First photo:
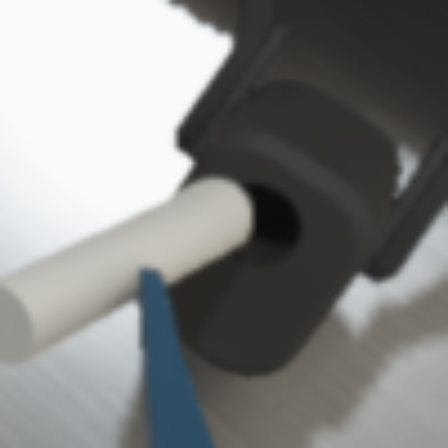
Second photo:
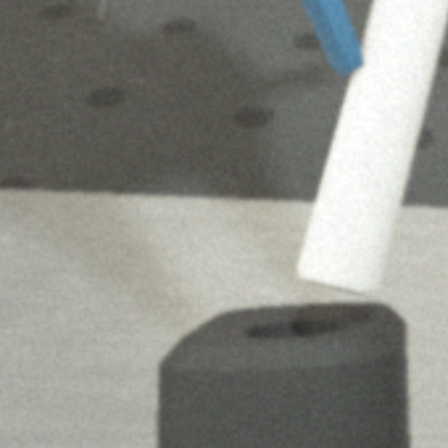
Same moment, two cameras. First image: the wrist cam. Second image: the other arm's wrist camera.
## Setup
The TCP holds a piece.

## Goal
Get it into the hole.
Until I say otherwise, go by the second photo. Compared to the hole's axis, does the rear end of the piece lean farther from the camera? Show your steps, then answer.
If it were straight, the piece would be seen about 84° from end-on
It's seen about 92° from end-on
Its rear end leans 92 - 84 = 8° farther from the camera, so its tip points closer to the camera
=> yes
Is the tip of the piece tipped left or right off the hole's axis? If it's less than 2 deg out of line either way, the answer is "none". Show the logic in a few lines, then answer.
Tip at [336, 287]
30 mm back along its center line: [401, 44]
If it were straight, that would be at [331, 29]
The difference has a component of 71.7 px right
At about 7.98 px/mm, that's 71.7 / 7.98 = 9.0 mm
Its rear end leans asin(9.0 / 30) = 17° that way, so its tip points left
=> left
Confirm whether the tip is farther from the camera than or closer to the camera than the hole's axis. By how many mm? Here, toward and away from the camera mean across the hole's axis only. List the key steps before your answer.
The second photo: tip at [336, 287], hole at [297, 328]
The first photo: tip at [223, 210], hole at [256, 225]
Let g be the gap along the axis, d the offset away from the second photo's camera, and s the offset to the right in the second photo
s ≈ 4.5 mm
In the second photo it looks 4.1 mm out along the axis: 0.99 g + 0.15 d = 4.1
In the first photo it looks 0.7 mm out along the axis: 0.4 g + 0.91 d + 0.08 s = 0.7
Solving: g = 4.4 mm, d = -1.6 mm
=> 1.6 mm closer
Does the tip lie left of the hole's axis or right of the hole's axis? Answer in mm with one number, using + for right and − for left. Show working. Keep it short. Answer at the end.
Tip at [336, 287], hole at [297, 328]
Gap along the axis ≈ 4.4 mm
Pushed straight in, it lands at [337, 328]
Its miss has a component of 39.9 px right
Scale that way ≈ 8.77 px/mm
Offset = 39.9 / 8.77 = 4.5 mm
=> 4.5
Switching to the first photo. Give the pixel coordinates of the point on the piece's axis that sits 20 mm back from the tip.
[134, 256]
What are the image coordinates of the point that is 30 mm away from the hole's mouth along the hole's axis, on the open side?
[201, 311]
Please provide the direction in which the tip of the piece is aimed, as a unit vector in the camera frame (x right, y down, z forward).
[0.71, -0.23, 0.67]
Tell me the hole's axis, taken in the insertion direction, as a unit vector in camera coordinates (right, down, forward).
[0.43, -0.27, 0.86]
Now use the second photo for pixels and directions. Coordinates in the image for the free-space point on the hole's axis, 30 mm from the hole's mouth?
[294, 68]
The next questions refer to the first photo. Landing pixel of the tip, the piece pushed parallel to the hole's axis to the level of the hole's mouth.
[231, 200]
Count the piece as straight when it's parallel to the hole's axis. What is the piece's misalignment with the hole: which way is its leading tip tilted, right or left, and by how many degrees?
Right, 19 degrees
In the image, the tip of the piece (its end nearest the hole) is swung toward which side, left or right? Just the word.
right
